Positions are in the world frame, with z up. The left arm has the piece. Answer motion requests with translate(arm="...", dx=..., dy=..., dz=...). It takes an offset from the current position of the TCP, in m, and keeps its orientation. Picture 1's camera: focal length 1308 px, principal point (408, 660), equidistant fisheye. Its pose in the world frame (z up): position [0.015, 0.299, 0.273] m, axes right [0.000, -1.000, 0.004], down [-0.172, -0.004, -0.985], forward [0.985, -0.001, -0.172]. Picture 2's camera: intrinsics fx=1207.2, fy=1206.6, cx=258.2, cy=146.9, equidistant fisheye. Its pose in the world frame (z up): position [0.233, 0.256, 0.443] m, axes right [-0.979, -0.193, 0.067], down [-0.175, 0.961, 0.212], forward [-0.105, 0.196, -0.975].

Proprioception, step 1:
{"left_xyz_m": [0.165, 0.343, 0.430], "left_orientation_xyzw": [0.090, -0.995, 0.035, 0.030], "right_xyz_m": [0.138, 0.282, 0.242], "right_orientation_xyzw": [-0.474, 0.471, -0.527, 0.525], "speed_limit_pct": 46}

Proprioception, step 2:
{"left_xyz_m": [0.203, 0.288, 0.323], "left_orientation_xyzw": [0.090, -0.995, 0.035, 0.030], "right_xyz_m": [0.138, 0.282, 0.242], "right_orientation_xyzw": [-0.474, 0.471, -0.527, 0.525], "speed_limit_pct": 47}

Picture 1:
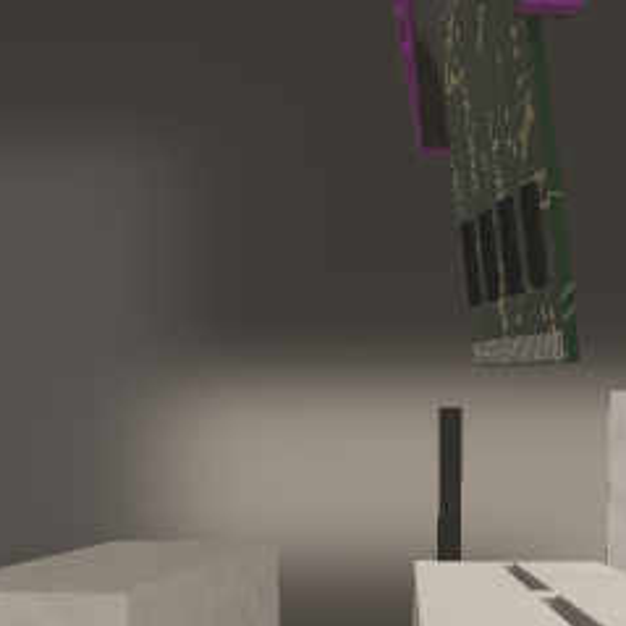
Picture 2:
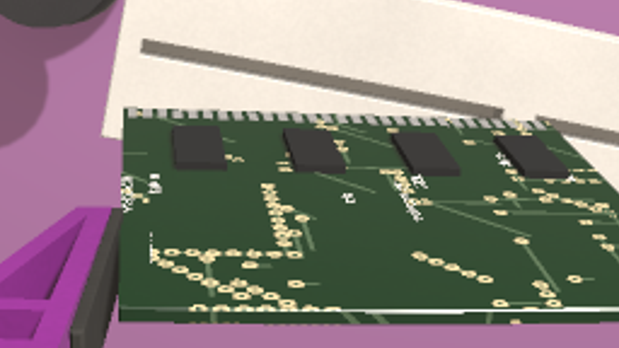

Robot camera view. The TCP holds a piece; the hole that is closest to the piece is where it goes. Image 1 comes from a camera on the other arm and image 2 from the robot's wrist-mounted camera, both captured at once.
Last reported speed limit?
47%
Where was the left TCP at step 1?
[0.165, 0.343, 0.430]
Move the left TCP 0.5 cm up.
translate(arm="left", dx=0.000, dy=0.000, dz=0.005)
